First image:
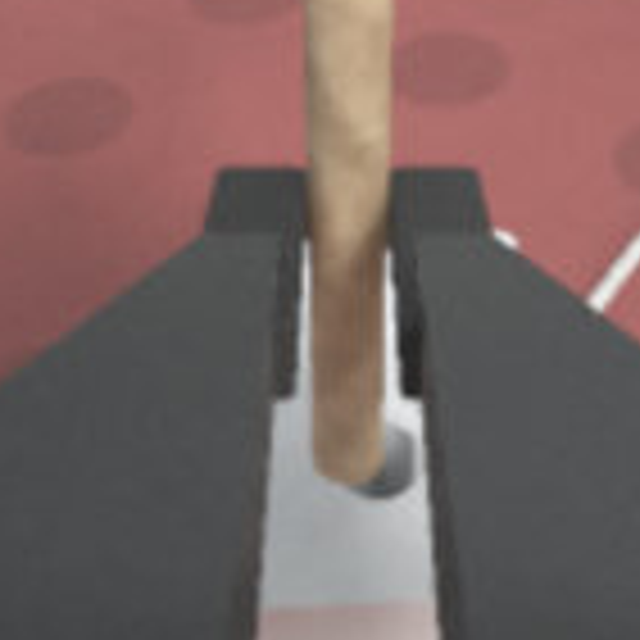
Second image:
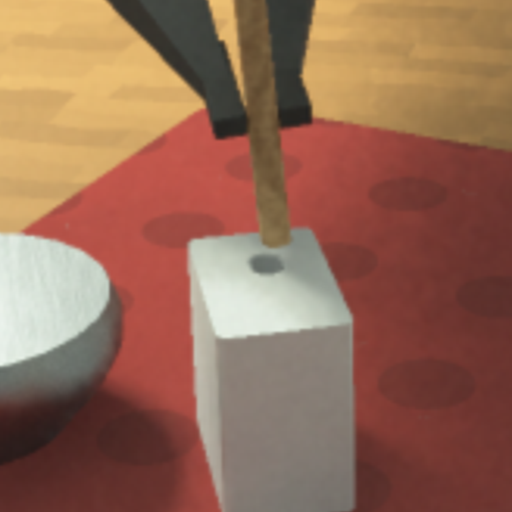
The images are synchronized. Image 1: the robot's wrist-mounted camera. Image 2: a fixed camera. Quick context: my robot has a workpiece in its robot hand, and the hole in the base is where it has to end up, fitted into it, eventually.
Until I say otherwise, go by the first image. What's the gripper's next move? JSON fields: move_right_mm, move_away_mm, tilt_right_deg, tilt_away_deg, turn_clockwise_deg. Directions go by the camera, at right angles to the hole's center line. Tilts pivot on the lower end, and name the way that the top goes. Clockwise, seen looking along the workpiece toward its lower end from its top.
{"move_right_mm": 3.3, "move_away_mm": 2.9, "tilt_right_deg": -4, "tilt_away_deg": 0, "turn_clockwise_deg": 0}
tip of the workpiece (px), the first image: (347, 444)
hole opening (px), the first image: (378, 455)
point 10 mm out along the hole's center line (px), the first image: (373, 393)
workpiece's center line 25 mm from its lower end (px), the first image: (347, 276)
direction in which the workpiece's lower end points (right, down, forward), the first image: [0.00, 0.85, 0.53]
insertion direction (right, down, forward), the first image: [0.07, 0.85, 0.53]
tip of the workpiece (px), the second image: (275, 238)
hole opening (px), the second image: (266, 263)
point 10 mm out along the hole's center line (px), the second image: (265, 229)
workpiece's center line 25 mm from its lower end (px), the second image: (266, 153)
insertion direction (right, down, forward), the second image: [0.03, 0.94, 0.34]
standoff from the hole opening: 6 mm
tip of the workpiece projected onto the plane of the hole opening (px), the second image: (276, 257)
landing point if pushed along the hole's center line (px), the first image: (351, 479)
